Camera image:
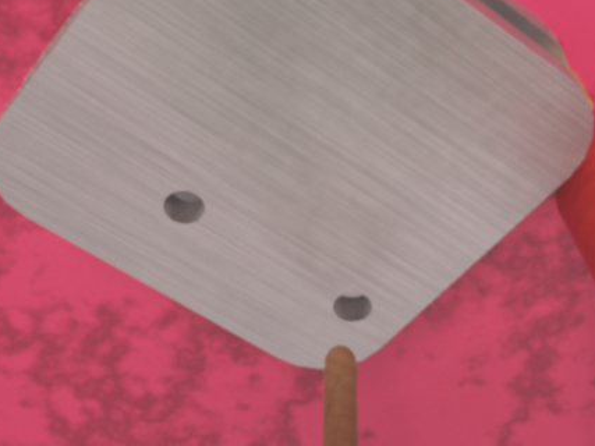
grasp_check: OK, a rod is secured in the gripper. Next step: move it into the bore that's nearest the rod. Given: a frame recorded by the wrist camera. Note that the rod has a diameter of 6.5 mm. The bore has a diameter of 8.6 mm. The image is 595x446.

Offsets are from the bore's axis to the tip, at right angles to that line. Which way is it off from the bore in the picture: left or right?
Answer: Left
